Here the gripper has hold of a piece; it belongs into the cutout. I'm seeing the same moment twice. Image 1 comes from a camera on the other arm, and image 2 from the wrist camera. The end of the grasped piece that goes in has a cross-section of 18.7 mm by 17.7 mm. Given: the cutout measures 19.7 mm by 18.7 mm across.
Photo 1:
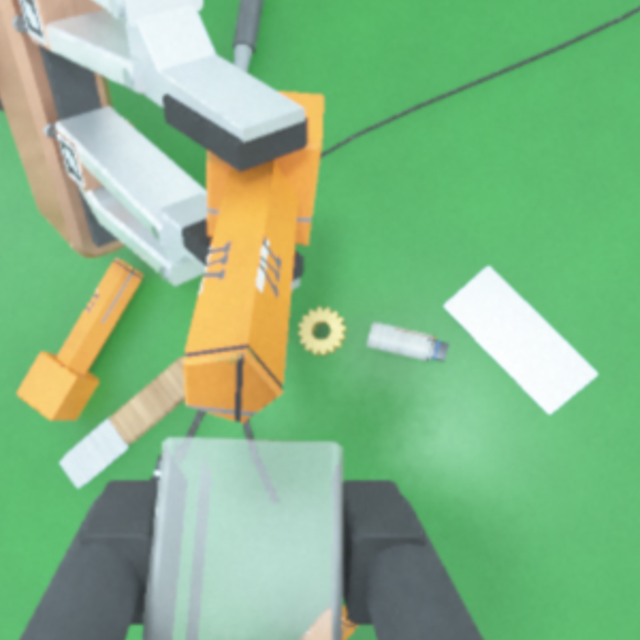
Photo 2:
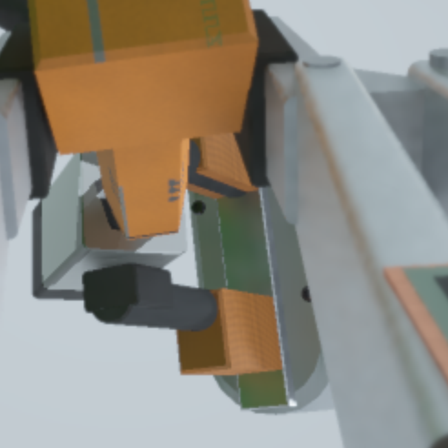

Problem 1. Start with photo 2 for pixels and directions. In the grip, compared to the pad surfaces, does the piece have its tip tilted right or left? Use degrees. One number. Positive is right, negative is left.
0

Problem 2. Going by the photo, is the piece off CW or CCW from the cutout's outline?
It's off 5° CCW.

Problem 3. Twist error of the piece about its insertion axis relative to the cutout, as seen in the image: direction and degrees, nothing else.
counterclockwise 5°

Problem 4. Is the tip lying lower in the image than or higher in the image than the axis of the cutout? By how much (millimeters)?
6.1 mm lower

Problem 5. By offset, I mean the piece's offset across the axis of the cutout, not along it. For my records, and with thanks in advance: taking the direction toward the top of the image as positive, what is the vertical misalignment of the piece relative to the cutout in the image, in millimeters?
-6.1 mm

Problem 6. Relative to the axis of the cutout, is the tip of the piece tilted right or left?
right

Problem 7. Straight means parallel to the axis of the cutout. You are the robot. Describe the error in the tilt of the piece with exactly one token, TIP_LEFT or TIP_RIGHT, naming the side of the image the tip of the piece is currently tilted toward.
TIP_RIGHT
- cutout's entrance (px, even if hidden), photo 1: (256, 464)
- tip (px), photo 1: (227, 390)
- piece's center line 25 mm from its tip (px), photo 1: (242, 303)
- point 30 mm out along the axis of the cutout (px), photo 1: (265, 309)
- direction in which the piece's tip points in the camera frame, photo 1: [-0.09, 0.76, -0.64]
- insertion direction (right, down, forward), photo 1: [-0.06, 0.94, -0.35]
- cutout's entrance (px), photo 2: (134, 196)
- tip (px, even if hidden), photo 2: (147, 203)
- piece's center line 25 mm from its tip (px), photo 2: (145, 163)
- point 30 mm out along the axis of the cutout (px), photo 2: (177, 154)
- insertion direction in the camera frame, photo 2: [-0.30, 0.36, 0.89]
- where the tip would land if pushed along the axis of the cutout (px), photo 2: (128, 221)
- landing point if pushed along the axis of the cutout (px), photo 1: (222, 465)

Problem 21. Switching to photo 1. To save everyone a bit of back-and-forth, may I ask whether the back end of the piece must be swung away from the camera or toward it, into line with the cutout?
Toward

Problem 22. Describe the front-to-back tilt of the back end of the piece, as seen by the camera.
Leaning away from the camera

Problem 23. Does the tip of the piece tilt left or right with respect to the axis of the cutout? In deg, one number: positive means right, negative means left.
-3

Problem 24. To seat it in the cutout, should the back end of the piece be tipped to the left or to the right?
left
